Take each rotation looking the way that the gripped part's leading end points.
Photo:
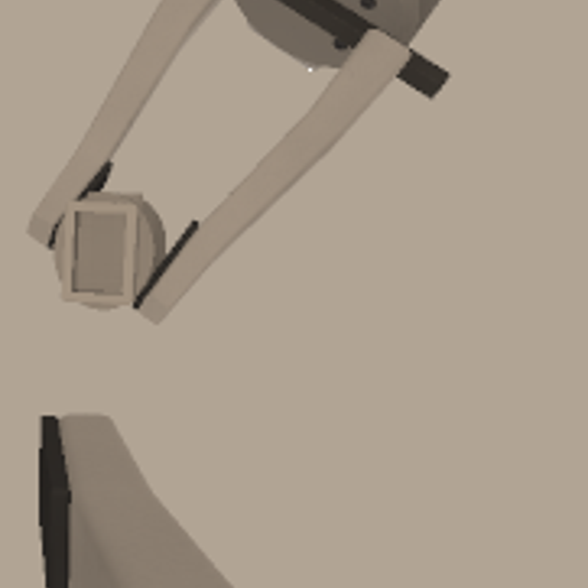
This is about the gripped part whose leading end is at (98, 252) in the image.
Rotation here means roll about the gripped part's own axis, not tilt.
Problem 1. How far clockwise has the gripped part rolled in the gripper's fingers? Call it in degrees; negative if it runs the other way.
31.9
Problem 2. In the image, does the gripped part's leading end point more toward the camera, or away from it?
toward
